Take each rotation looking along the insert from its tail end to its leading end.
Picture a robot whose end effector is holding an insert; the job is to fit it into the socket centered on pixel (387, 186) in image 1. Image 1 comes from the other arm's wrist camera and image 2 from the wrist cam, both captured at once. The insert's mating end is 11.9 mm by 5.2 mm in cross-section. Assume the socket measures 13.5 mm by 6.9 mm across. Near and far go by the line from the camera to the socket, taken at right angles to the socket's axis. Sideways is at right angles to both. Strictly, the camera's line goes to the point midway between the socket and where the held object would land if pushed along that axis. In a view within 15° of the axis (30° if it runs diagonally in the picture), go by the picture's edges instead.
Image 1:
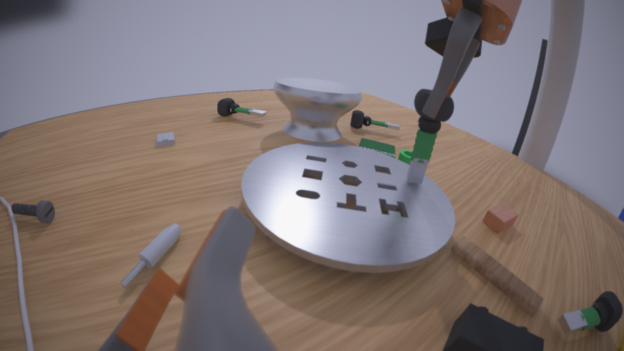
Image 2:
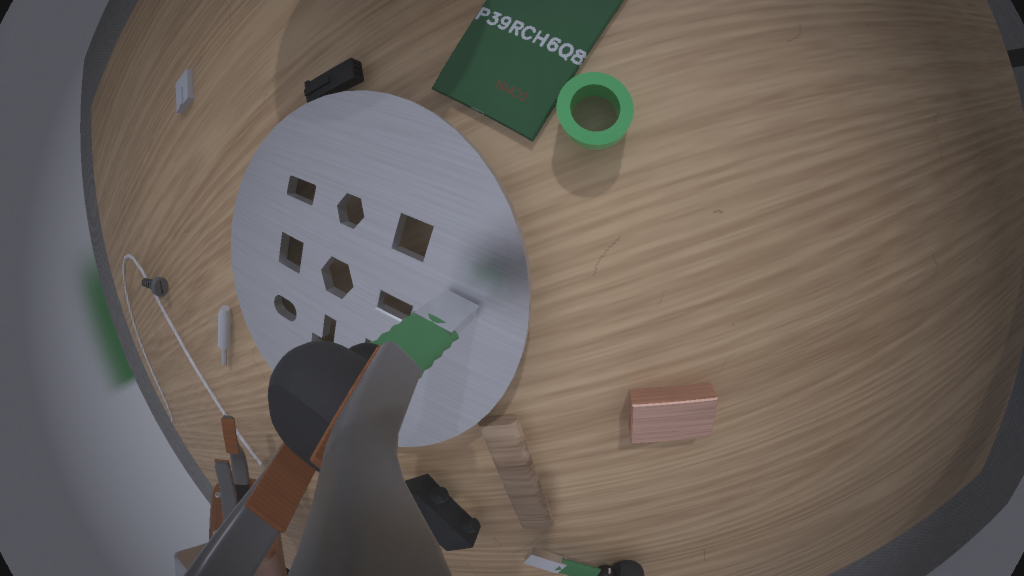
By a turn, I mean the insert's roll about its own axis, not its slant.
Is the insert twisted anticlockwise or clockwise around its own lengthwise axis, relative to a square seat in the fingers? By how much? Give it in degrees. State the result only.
28° anticlockwise
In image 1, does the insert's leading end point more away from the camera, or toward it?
Away
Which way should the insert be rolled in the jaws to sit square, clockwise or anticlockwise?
Clockwise
